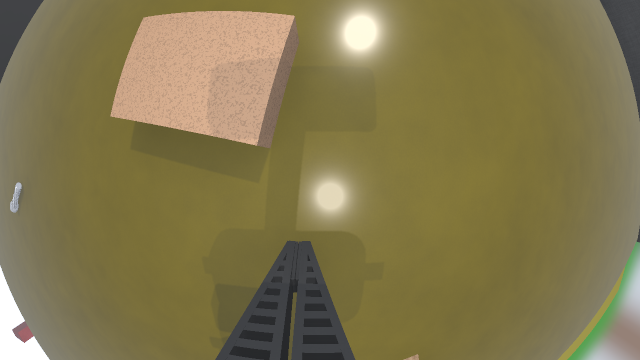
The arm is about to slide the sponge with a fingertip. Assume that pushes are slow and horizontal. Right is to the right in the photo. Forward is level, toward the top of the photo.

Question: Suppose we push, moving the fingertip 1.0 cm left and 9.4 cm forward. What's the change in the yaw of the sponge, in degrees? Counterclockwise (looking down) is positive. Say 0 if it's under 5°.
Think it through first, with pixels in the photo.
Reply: The push goes from [299, 248] to [279, 73].
In the photo, it goes mostly up.
The center of mass is at [196, 73]. Projected to the push's height, it's at [201, 76].
The push's line passes right of the center of mass.
Pushing up, right of the center of mass, turns it counterclockwise.
Answer: 23
